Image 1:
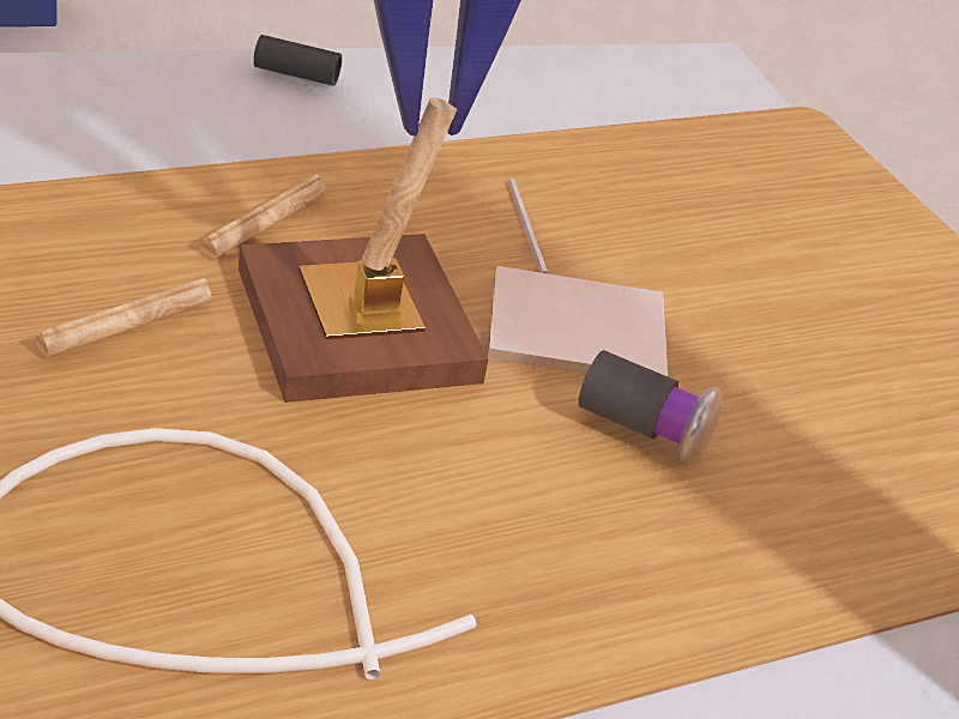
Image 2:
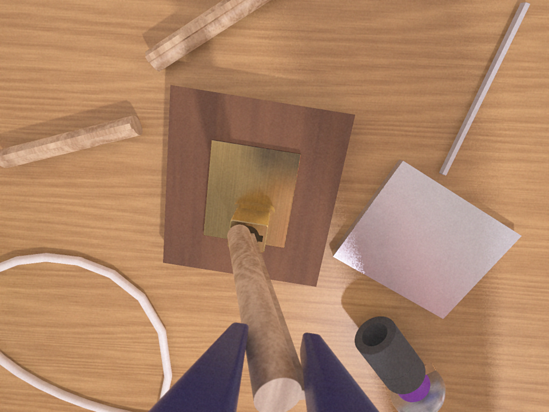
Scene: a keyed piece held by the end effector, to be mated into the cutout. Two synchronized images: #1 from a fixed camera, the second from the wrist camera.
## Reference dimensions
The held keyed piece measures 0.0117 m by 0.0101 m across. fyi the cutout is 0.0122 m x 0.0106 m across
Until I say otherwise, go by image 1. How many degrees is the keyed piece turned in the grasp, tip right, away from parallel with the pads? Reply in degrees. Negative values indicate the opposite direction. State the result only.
-13
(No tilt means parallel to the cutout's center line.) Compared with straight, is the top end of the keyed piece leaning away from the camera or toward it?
Away
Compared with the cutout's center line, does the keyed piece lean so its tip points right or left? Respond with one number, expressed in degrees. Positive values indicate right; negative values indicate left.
-14
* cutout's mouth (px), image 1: (381, 268)
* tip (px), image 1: (373, 263)
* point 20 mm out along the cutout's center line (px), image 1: (386, 228)
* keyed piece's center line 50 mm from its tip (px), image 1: (415, 163)
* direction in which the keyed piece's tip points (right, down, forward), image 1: [-0.38, 0.78, 0.50]
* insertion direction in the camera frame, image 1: [-0.15, 0.78, 0.61]
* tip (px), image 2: (238, 235)
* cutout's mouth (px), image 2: (247, 236)
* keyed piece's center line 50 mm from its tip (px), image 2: (256, 308)
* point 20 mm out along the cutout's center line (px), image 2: (240, 257)
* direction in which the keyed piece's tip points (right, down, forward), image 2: [-0.21, -0.34, 0.92]
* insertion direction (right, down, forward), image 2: [0.04, -0.31, 0.95]
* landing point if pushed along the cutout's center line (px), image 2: (239, 233)
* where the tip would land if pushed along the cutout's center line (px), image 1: (372, 267)
